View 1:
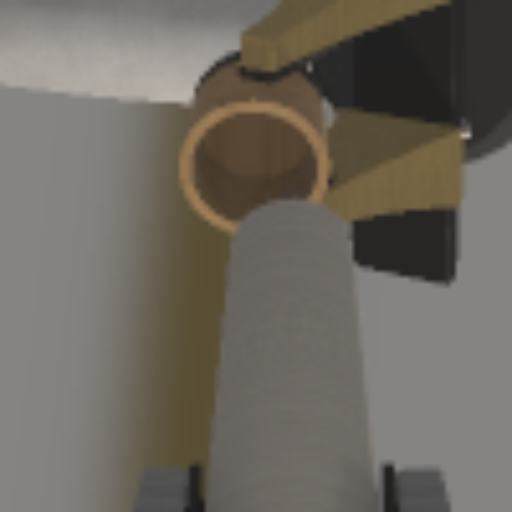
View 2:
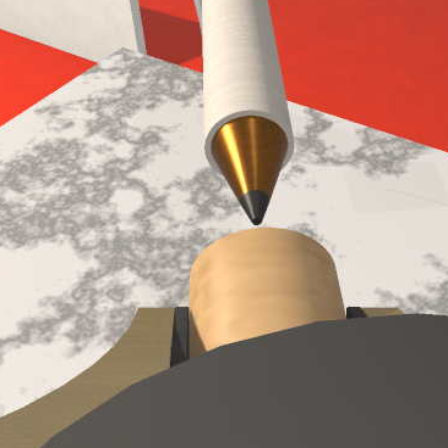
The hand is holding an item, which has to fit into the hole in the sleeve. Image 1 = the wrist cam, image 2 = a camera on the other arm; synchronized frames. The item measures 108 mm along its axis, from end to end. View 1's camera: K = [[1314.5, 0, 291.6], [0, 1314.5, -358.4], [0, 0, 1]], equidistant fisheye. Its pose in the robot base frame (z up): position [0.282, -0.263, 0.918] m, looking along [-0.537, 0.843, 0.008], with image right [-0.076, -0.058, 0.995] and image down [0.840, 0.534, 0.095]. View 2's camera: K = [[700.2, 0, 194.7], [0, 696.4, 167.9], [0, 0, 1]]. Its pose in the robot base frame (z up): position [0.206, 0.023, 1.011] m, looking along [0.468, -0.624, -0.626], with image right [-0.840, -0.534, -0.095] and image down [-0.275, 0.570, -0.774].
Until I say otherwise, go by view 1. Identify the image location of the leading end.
(292, 193)

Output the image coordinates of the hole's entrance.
(254, 169)

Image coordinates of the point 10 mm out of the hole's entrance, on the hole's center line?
(252, 194)

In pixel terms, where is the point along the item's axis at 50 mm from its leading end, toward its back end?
(292, 352)

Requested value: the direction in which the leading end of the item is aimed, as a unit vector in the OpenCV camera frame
[0.00, 0.00, 1.00]

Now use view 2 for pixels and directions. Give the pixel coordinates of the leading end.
(256, 221)

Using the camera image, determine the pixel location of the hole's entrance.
(262, 280)

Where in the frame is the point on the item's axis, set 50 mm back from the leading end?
(241, 72)

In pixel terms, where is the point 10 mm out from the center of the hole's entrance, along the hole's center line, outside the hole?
(258, 239)

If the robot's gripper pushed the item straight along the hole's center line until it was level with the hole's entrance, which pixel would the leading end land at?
(260, 254)

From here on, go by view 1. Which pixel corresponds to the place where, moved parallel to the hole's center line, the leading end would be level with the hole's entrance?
(292, 174)
